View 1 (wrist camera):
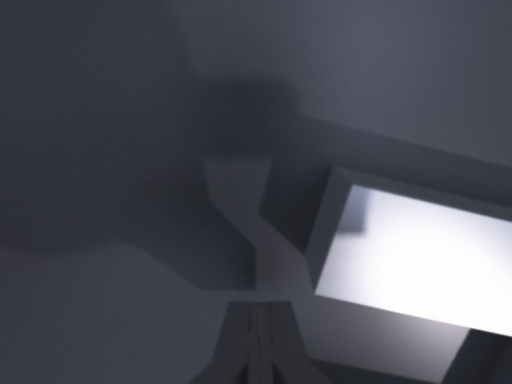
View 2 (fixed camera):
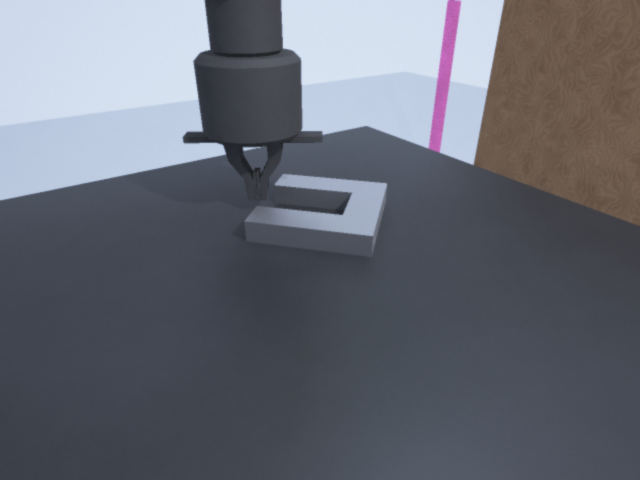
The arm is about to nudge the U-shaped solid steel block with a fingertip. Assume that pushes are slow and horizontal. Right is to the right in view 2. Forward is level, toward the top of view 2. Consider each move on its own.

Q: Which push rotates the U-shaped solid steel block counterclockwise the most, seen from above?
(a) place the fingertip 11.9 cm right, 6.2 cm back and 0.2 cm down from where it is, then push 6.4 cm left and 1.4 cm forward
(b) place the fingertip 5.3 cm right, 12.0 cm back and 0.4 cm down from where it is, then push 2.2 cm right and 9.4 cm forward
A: (b)

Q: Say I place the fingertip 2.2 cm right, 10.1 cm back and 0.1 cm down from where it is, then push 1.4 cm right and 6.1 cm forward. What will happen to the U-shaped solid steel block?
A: It slides, and turns clockwise by about 10° (seen from above).

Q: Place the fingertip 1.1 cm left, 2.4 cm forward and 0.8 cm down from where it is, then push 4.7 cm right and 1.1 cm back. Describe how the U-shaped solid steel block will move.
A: It slides, and turns clockwise by about 15° (seen from above).

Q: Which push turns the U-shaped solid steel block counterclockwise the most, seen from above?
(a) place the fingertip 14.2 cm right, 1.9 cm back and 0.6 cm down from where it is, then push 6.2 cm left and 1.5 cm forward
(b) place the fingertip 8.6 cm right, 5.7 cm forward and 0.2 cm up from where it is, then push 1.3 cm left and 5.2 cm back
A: (a)
